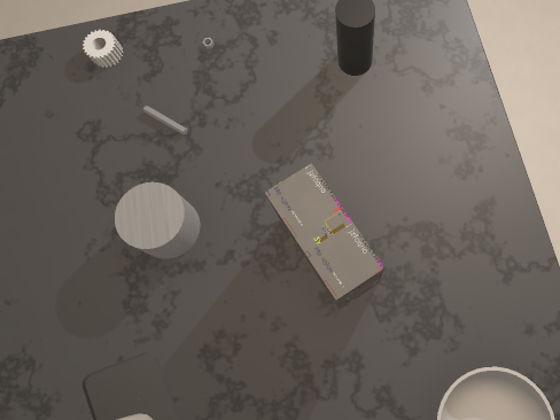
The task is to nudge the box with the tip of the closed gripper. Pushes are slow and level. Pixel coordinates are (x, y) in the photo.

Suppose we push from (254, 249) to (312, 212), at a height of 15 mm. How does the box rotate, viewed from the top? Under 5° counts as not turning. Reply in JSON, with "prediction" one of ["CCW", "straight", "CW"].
{"prediction": "CW"}

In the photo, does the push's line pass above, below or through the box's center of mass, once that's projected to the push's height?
Above it

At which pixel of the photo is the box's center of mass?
(326, 241)
